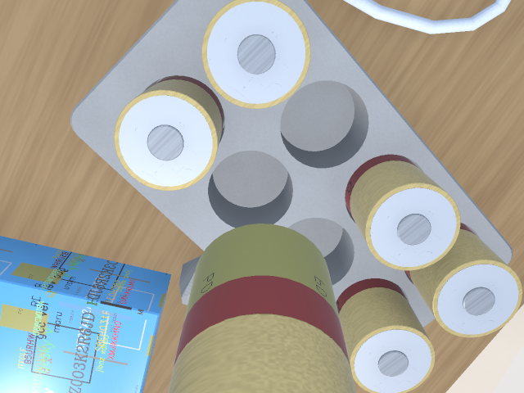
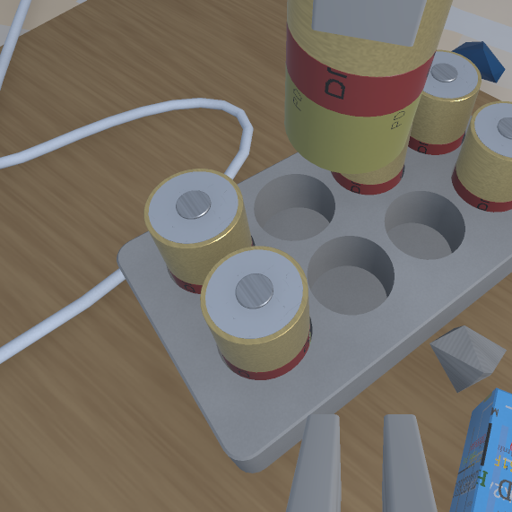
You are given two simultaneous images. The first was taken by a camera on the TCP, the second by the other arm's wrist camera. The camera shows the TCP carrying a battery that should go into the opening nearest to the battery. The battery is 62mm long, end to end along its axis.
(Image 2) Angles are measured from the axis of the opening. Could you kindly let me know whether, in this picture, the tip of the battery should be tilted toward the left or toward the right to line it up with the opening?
The tip should be tilted toward the right.
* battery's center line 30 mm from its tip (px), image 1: (262, 373)
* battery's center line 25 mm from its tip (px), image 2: (359, 52)
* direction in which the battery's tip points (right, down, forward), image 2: [-0.14, 0.55, 0.83]
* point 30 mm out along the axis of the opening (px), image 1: (251, 220)
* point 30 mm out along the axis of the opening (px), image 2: (355, 234)
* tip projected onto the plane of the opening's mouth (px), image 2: (338, 266)
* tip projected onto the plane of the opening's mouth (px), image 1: (256, 179)
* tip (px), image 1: (262, 282)
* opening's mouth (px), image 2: (351, 273)
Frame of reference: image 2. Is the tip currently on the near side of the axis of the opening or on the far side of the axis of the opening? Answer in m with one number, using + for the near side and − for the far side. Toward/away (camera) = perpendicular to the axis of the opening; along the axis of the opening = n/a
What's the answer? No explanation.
-0.0026
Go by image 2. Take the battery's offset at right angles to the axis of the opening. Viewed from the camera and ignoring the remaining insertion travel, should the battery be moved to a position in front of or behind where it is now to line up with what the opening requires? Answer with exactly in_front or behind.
in_front
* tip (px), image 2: (346, 124)
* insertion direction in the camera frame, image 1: [-0.03, -0.34, 0.94]
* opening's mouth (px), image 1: (250, 191)
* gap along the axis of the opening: 0.0819 m
